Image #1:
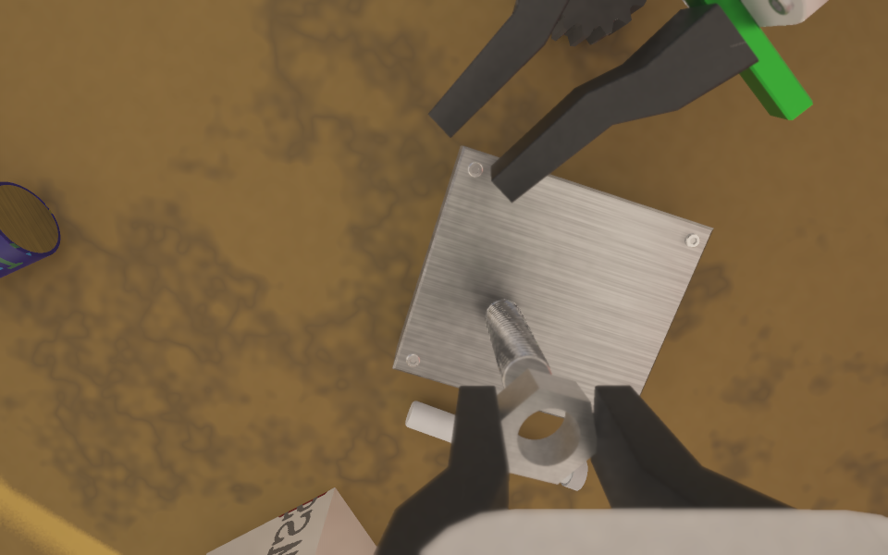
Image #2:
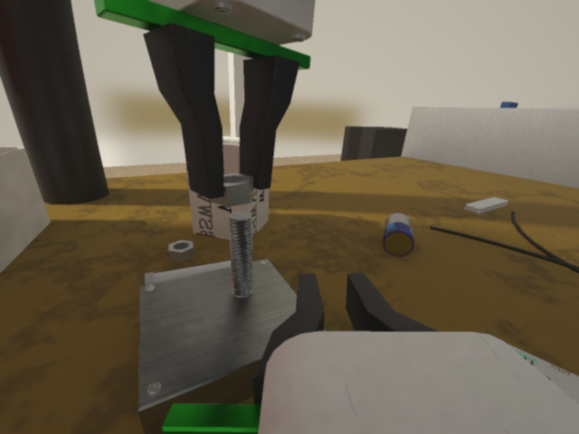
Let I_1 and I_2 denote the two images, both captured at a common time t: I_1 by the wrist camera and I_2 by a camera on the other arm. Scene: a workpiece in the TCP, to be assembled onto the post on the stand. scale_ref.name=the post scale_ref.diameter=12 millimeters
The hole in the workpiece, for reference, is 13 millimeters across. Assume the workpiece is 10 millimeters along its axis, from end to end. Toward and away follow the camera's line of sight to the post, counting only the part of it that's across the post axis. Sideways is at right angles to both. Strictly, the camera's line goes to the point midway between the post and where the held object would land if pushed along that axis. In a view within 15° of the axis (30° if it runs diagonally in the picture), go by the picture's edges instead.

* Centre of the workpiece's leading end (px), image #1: [536, 413]
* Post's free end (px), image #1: [527, 379]
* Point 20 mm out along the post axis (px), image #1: [544, 422]
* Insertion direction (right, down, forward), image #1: [-0.01, -0.24, 0.97]
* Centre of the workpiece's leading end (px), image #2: [233, 198]
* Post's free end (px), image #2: [240, 215]
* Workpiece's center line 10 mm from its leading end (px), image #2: [231, 179]
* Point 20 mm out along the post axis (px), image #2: [239, 176]
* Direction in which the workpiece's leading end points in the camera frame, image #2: [0.00, 0.90, 0.44]
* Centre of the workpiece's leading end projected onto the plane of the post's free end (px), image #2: [233, 213]
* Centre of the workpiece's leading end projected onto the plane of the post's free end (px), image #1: [530, 397]

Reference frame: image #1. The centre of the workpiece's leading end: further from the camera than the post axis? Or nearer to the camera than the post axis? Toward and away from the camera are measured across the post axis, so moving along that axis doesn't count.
Further

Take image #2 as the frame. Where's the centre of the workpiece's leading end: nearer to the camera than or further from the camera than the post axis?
Further
